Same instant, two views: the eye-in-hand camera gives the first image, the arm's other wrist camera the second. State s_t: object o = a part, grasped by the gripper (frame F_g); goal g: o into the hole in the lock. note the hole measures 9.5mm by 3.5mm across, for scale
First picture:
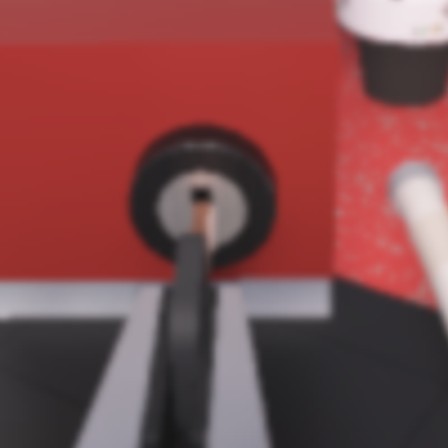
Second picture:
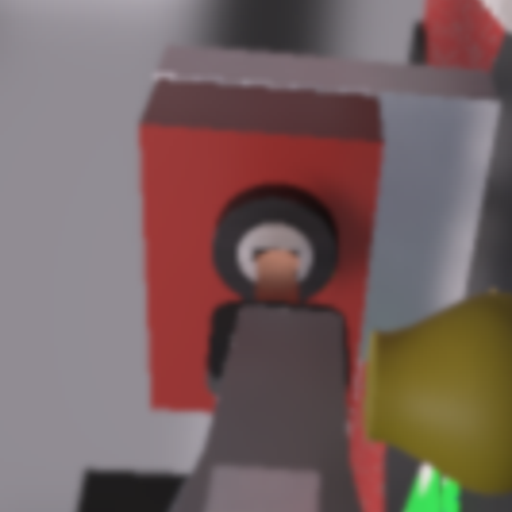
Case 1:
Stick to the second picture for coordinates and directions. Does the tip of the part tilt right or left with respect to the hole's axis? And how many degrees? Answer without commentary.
3 degrees left

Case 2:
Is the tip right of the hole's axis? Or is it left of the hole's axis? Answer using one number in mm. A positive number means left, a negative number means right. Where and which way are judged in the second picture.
-0.7

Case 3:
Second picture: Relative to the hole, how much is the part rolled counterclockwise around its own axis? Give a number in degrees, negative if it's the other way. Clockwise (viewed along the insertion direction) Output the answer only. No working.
-1
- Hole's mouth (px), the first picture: [202, 210]
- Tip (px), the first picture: [204, 215]
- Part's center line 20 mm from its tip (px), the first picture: [196, 287]
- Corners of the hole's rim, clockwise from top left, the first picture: [190, 186], [211, 186], [213, 233], [193, 234]
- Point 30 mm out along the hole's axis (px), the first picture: [191, 317]
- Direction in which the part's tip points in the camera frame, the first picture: [0.01, -0.63, 0.78]
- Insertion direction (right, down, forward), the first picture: [0.00, -0.59, 0.81]
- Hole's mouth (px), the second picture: [275, 256]
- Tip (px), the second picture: [278, 255]
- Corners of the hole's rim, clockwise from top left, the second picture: [251, 247], [299, 250], [298, 265], [251, 262]
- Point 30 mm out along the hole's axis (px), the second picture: [266, 346]
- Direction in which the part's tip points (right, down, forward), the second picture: [-0.07, -0.58, 0.81]
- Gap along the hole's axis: 0.2 mm
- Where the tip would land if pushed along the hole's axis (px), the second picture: [278, 255]
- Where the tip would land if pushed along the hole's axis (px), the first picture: [204, 214]

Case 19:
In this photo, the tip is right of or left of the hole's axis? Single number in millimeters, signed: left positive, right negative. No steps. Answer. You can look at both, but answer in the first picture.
-0.4
